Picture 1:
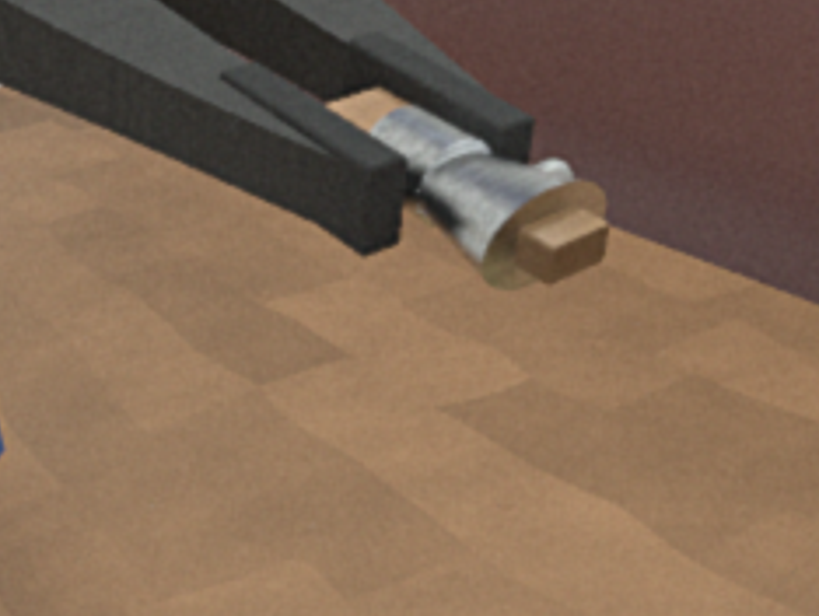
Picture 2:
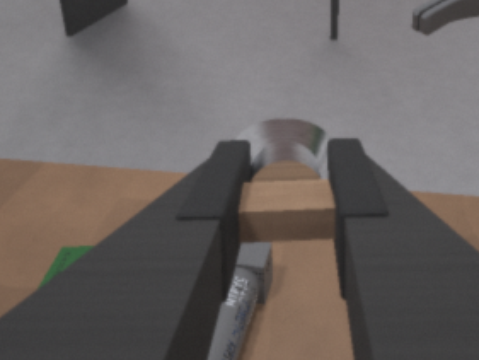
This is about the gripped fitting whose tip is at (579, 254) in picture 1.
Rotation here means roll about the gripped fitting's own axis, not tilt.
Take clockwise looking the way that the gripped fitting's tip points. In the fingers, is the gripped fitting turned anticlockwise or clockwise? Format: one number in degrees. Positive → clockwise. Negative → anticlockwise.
0

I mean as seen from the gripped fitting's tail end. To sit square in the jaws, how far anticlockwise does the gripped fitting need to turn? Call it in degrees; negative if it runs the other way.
0

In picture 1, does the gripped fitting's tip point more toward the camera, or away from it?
Toward
